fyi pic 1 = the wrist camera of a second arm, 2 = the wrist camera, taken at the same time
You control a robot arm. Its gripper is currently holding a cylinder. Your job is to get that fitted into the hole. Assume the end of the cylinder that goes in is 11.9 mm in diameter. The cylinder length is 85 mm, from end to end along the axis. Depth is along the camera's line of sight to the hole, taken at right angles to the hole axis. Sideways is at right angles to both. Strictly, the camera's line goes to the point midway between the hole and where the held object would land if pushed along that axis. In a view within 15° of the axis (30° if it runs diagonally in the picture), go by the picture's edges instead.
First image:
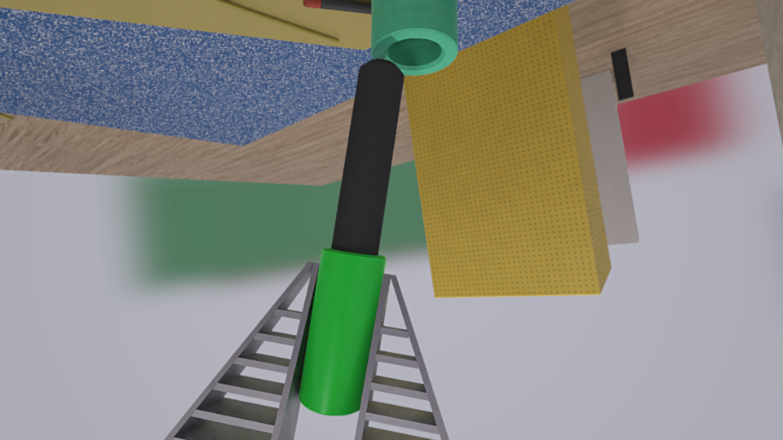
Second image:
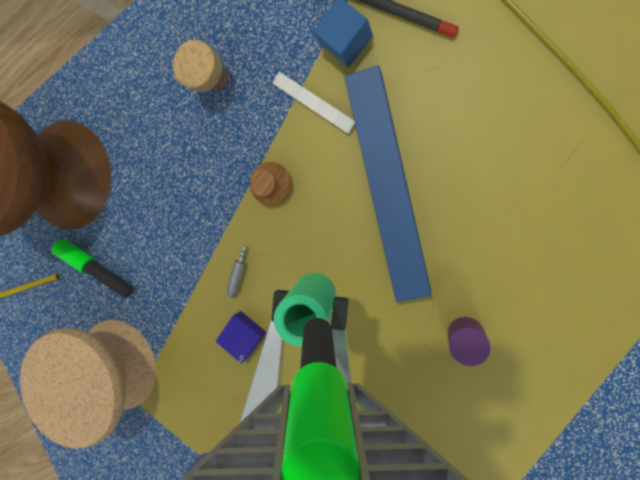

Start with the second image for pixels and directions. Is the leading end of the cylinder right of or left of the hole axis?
right
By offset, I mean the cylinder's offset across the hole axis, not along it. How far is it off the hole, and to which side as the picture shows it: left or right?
8.3 mm to the right
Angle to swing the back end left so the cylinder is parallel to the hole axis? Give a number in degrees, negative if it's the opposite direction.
7
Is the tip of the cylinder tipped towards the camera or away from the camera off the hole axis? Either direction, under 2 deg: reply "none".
away
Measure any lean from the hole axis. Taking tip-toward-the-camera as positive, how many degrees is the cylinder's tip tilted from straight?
-4 degrees
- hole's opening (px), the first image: (414, 55)
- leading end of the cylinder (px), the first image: (382, 66)
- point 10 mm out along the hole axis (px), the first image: (414, 92)
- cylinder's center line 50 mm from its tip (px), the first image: (353, 257)
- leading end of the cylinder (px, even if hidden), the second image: (317, 330)
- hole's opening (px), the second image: (299, 321)
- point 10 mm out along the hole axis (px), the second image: (295, 329)
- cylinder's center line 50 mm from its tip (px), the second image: (318, 390)
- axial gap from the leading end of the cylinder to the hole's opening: 3.8 mm
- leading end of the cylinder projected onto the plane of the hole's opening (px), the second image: (318, 327)
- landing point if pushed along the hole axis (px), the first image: (382, 52)
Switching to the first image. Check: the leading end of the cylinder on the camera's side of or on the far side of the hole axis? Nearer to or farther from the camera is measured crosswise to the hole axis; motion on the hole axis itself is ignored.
camera's side
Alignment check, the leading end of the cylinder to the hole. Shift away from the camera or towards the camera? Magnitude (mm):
away, 1.7 mm
